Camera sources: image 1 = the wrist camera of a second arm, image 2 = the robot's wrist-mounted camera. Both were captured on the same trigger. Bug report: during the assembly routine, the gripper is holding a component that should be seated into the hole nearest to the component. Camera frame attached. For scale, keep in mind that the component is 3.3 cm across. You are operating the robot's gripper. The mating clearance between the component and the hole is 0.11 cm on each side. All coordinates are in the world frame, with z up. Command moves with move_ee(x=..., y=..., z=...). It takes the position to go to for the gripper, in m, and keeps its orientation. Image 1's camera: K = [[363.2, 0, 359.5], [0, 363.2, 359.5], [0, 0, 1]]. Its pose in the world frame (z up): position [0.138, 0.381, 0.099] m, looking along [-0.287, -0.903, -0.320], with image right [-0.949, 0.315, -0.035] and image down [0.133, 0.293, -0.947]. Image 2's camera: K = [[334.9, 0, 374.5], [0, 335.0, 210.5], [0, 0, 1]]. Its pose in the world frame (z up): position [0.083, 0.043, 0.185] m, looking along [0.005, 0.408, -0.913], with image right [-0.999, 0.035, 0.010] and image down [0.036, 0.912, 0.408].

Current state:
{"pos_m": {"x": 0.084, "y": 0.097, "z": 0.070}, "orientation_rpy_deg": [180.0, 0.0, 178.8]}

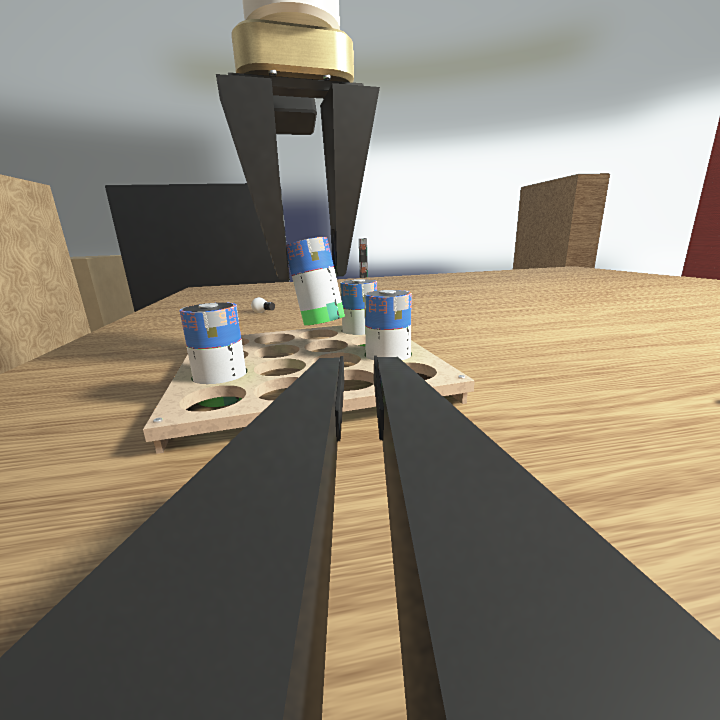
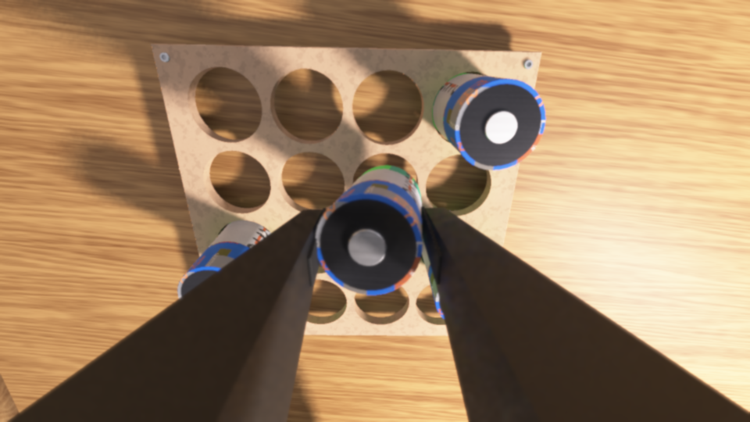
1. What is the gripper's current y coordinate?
0.097 m

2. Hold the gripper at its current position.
move_ee(x=0.084, y=0.097, z=0.070)

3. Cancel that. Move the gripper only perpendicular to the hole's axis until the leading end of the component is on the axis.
move_ee(x=0.084, y=0.097, z=0.070)
